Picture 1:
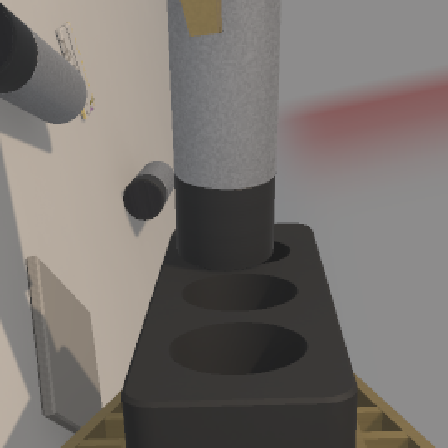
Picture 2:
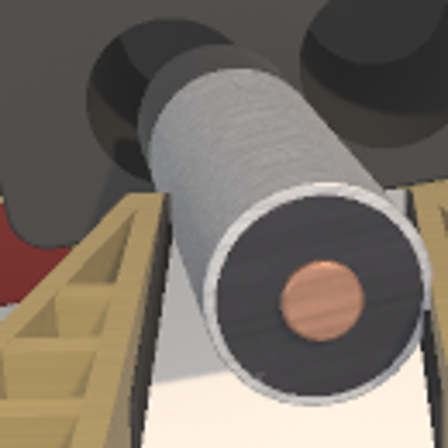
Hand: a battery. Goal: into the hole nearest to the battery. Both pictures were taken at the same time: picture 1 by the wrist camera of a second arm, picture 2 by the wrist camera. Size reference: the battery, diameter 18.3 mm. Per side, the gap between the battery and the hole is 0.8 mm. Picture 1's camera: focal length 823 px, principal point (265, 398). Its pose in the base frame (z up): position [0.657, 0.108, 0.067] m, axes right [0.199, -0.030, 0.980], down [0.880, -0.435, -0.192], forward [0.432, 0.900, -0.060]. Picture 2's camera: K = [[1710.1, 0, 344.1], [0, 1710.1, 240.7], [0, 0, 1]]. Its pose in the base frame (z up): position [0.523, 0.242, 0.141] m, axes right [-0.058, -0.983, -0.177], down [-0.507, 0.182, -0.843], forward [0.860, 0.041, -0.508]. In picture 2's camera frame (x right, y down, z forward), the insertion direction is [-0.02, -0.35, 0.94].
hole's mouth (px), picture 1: (240, 251)
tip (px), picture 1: (225, 250)
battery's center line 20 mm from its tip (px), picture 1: (224, 146)
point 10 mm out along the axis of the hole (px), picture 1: (238, 200)
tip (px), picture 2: (218, 123)
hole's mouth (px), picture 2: (173, 103)
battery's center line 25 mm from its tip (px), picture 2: (249, 175)
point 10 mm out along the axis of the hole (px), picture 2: (166, 128)
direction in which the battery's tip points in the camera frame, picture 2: [-0.19, -0.27, 0.94]
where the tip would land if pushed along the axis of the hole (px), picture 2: (219, 119)
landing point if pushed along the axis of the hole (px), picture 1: (225, 258)

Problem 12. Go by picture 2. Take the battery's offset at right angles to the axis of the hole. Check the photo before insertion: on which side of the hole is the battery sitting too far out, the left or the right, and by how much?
The right, 5 mm

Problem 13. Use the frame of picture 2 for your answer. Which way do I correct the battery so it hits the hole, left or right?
left

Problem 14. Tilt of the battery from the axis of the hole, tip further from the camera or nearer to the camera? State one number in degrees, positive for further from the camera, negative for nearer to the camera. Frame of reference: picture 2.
6

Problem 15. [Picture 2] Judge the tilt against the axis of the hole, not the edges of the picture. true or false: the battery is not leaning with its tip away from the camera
false

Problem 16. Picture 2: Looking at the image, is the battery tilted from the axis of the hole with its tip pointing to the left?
yes

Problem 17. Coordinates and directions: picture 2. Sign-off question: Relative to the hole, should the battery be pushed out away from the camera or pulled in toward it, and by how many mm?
In toward the camera, 1 mm

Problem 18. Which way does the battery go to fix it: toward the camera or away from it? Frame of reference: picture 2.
Toward the camera, 1 mm.

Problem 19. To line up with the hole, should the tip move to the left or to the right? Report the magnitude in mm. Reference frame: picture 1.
right, 3 mm
